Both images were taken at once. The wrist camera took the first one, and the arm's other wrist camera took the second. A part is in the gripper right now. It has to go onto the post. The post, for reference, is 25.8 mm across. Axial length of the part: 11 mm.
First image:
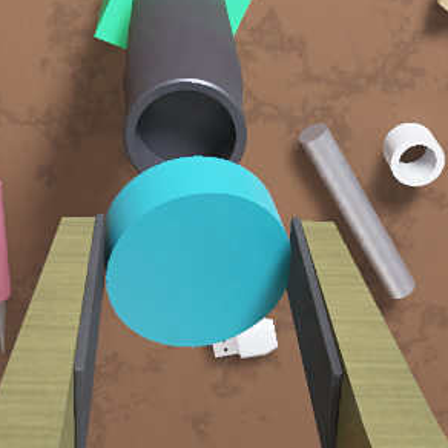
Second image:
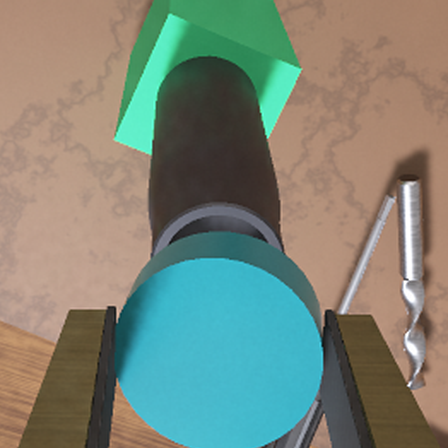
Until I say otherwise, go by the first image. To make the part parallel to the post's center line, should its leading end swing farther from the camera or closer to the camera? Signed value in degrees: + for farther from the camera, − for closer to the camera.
6
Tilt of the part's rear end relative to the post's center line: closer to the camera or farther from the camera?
Farther
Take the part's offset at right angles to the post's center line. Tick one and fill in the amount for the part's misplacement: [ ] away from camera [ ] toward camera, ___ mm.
Away from camera, 4.9 mm
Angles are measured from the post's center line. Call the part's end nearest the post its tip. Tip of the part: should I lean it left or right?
Right.
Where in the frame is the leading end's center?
[190, 231]
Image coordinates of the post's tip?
[185, 137]
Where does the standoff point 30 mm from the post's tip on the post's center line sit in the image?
[189, 211]
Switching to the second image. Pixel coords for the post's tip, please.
[218, 266]
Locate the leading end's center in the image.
[223, 324]
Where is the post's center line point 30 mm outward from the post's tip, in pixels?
[224, 355]
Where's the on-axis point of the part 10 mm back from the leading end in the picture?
[217, 353]
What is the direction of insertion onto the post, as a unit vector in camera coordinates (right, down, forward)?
[-0.01, -0.30, 0.95]
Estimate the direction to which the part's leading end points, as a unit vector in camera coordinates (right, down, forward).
[0.12, -0.21, 0.97]
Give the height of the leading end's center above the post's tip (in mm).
28.6 mm
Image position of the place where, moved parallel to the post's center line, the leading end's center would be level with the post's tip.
[217, 242]
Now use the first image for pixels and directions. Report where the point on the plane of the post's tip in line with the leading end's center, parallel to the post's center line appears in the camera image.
[186, 158]
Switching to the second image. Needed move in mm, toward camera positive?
-4.9 mm
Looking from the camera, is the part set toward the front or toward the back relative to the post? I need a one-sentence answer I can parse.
It is set toward the front.
